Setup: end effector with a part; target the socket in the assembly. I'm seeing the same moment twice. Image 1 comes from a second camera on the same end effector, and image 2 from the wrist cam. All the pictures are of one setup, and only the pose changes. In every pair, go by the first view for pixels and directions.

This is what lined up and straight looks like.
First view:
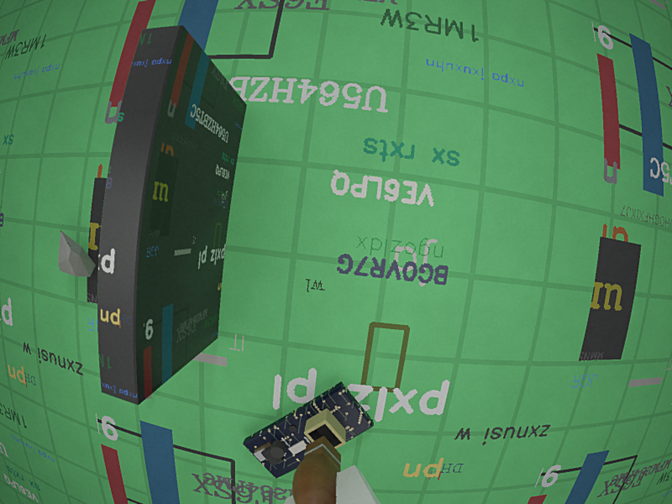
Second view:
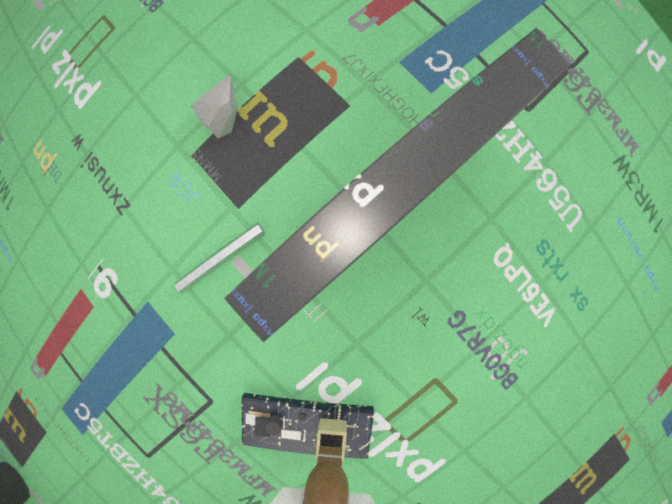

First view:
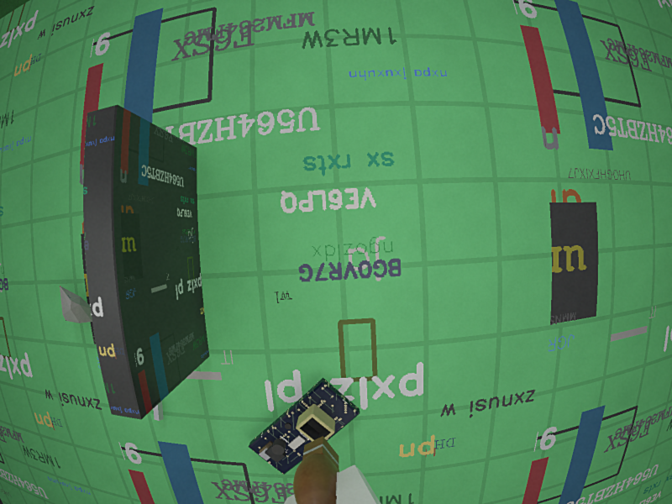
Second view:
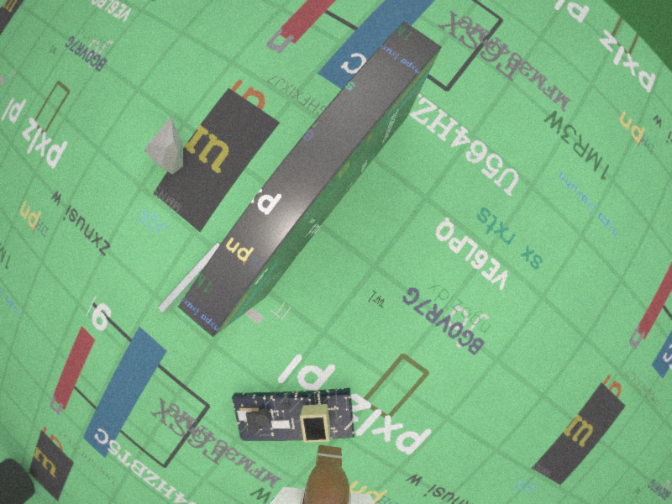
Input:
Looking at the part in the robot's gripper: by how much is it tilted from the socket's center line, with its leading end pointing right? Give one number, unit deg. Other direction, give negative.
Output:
-2
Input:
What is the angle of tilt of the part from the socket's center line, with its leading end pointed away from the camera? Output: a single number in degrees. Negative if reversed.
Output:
1
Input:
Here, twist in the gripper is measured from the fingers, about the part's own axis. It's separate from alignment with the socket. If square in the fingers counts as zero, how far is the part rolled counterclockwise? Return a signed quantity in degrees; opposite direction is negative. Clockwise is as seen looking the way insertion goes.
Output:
-4

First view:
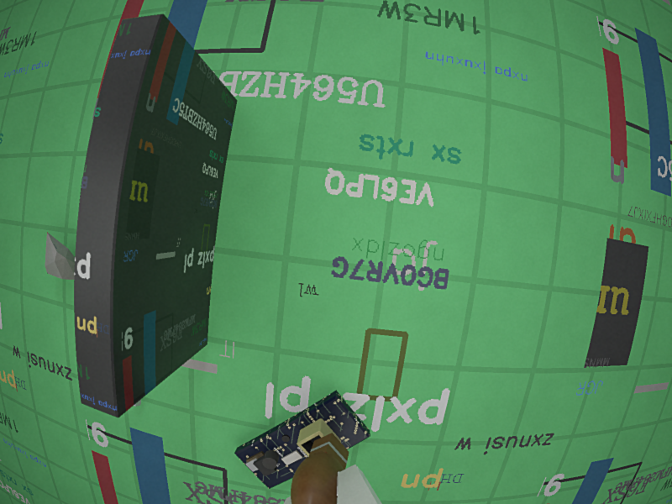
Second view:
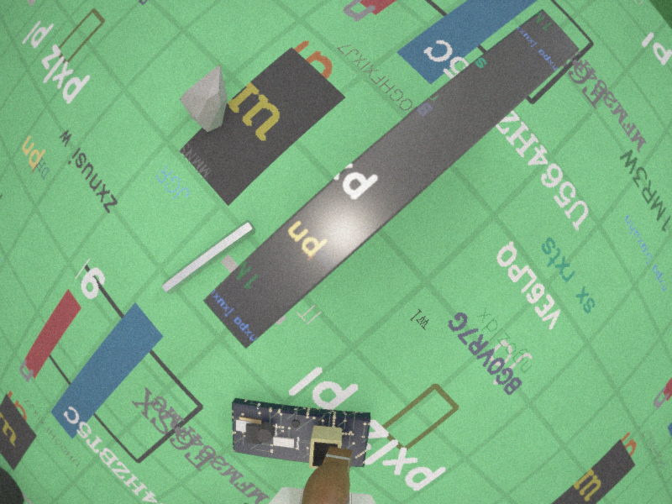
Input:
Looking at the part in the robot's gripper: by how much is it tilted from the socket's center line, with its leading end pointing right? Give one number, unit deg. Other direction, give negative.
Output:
7
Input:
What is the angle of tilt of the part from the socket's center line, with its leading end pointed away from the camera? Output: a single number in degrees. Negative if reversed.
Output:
-6
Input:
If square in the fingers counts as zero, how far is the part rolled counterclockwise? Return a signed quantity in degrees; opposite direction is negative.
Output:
0

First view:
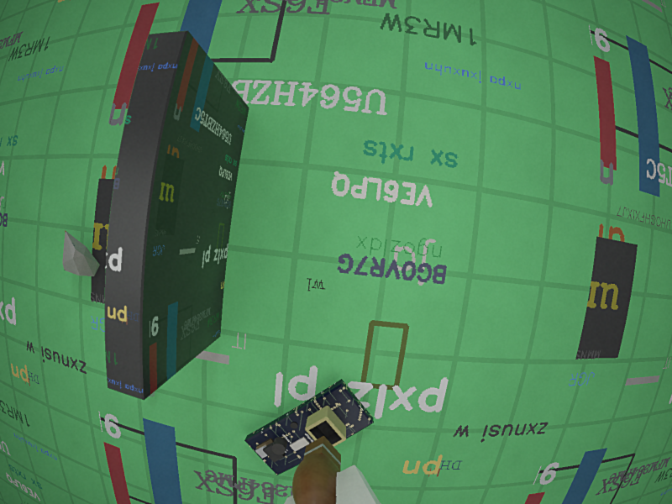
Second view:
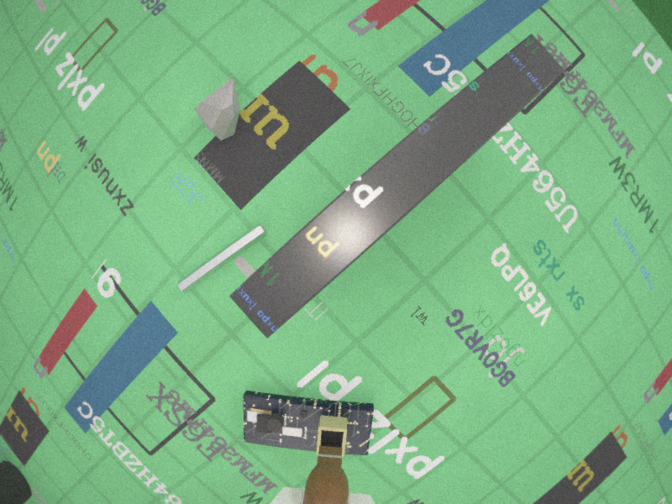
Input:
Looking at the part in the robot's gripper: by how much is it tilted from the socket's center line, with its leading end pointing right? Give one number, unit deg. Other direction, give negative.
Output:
0
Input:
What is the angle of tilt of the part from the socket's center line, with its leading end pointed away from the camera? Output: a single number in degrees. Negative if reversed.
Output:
0
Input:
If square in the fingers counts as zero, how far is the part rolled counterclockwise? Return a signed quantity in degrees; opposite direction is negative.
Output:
0

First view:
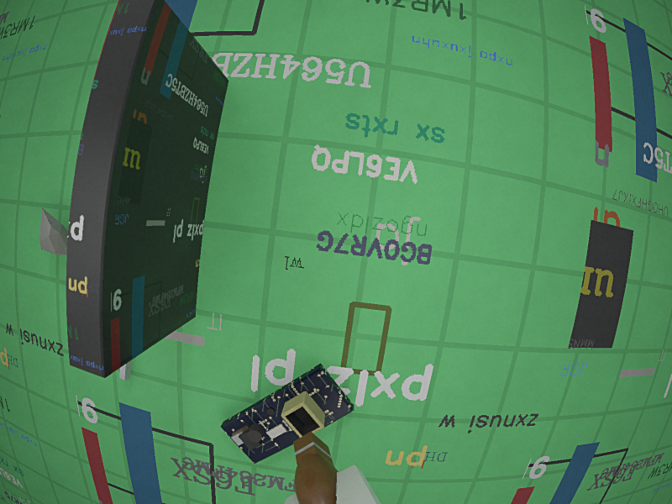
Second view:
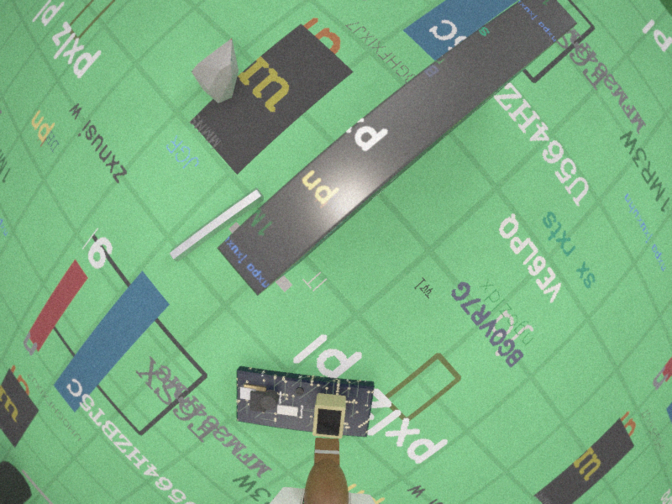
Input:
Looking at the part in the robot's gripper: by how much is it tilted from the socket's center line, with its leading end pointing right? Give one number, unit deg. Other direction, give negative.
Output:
-14
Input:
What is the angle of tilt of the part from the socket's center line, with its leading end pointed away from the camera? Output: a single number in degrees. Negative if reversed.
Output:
-8
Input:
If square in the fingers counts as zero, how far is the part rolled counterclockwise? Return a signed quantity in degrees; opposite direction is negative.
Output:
-1

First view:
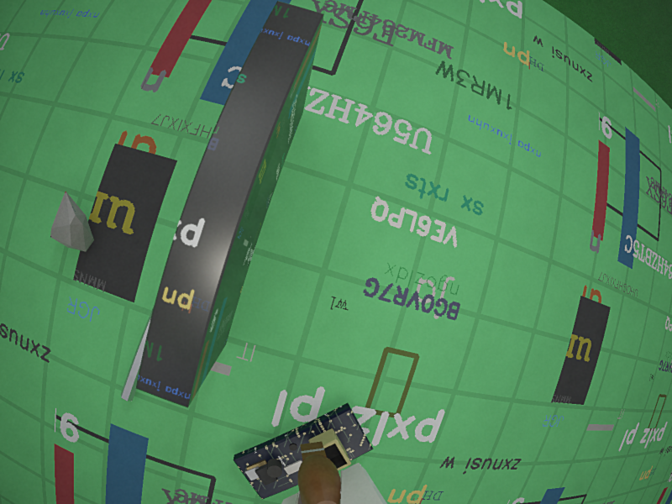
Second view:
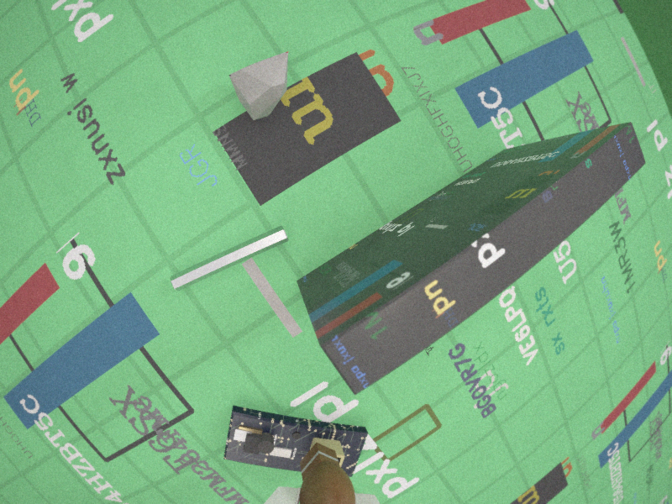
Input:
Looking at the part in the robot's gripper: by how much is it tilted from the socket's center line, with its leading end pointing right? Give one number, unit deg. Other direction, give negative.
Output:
0
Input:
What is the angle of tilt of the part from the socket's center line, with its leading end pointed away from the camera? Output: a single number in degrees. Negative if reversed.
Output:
0
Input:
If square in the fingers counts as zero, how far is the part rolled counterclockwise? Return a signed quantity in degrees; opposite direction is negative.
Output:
-31
